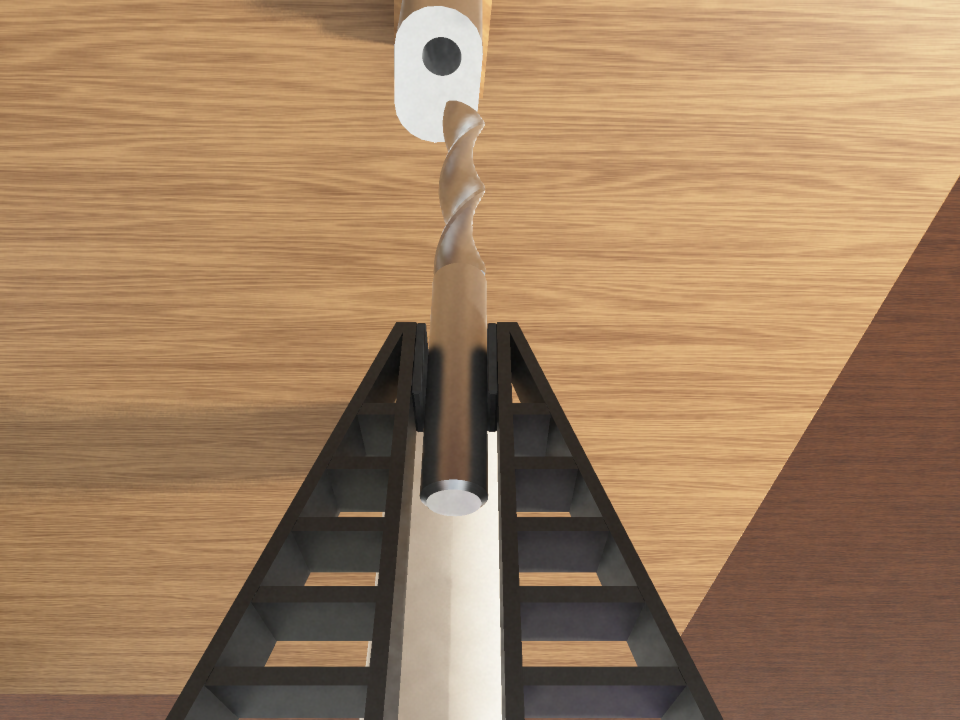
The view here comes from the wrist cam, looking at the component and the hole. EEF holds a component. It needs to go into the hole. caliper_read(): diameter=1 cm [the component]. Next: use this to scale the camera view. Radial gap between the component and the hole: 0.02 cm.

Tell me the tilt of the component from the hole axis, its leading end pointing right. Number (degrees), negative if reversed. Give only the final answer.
0

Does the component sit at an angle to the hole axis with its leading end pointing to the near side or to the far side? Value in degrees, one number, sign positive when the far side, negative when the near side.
-1
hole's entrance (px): (441, 56)
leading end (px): (464, 113)
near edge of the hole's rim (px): (442, 37)
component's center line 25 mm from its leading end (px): (462, 176)
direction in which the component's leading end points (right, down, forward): [0.00, -0.77, 0.64]
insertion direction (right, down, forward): [0.00, -0.75, 0.66]
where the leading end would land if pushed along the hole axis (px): (465, 58)
